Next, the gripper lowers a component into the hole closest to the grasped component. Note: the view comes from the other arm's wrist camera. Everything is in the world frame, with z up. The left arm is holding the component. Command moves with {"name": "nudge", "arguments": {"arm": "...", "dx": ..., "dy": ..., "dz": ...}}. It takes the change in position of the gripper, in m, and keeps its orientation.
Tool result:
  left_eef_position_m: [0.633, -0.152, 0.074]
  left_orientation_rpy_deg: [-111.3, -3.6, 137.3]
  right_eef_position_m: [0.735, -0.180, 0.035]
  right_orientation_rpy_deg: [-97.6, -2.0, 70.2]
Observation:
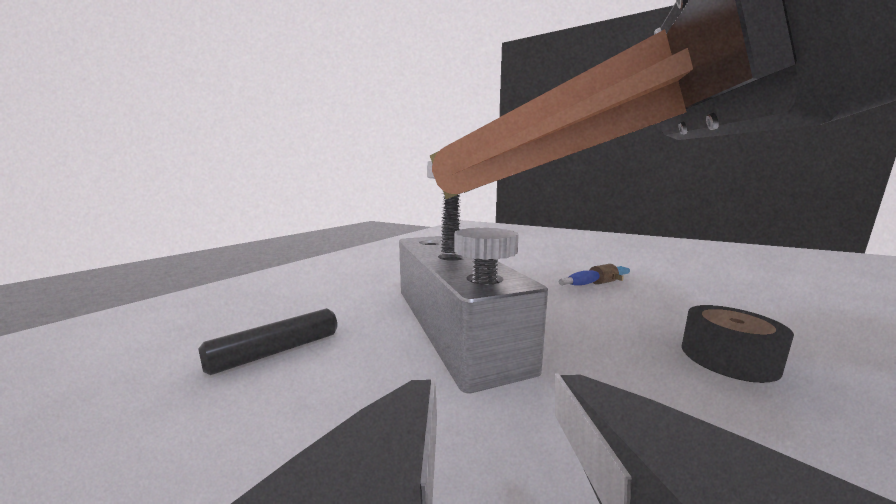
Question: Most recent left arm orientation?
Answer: [-111.3, -3.6, 137.3]
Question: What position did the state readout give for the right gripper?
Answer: [0.735, -0.180, 0.035]
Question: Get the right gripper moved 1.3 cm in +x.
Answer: {"name": "nudge", "arguments": {"arm": "right", "dx": 0.013, "dy": 0.000, "dz": 0.000}}
